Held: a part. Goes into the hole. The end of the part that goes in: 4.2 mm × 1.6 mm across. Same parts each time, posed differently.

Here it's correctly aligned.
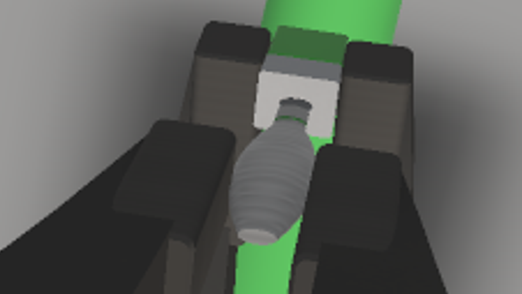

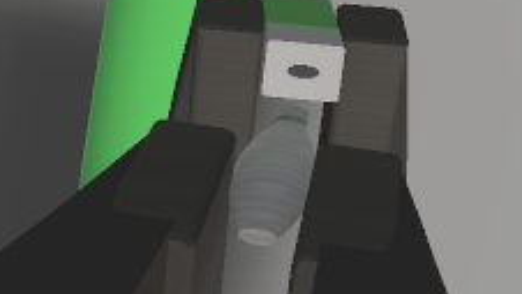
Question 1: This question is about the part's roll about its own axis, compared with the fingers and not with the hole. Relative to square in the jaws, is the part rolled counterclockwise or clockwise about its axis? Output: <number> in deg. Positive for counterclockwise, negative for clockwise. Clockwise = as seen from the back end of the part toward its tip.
0

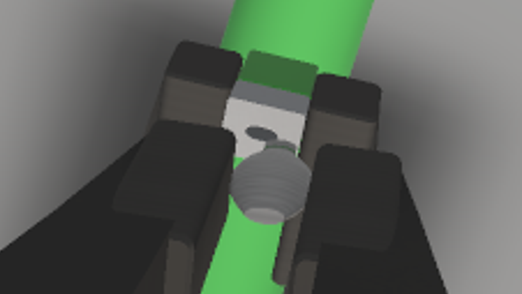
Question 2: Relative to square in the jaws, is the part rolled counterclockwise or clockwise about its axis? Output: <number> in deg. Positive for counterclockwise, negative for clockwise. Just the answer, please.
0

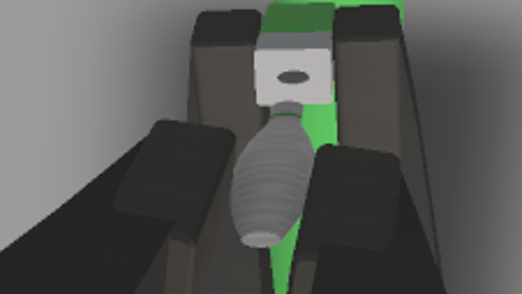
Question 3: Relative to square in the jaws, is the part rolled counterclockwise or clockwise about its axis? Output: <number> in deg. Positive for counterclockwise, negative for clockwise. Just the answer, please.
+10

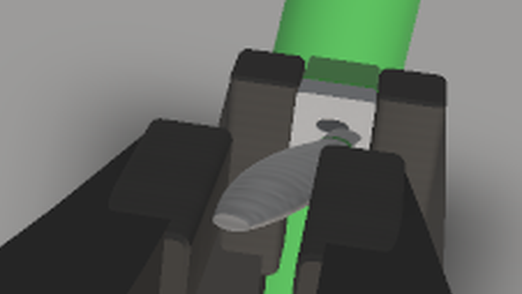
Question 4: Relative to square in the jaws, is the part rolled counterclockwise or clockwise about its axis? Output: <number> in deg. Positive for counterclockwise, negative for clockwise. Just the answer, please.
+1

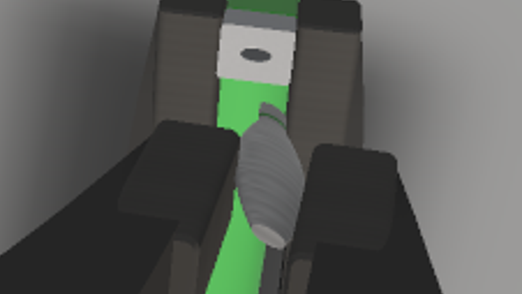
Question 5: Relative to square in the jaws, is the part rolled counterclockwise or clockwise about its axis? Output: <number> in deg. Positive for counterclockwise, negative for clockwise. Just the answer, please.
-28

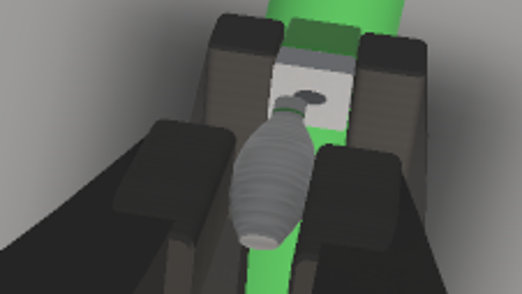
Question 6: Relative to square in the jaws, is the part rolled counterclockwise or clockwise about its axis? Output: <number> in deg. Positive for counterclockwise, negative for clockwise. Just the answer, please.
0

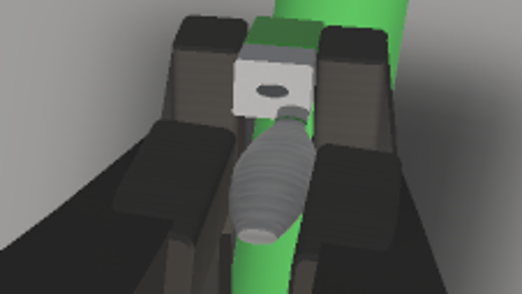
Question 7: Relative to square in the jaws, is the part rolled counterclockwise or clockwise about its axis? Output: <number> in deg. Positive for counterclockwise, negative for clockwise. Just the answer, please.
+3
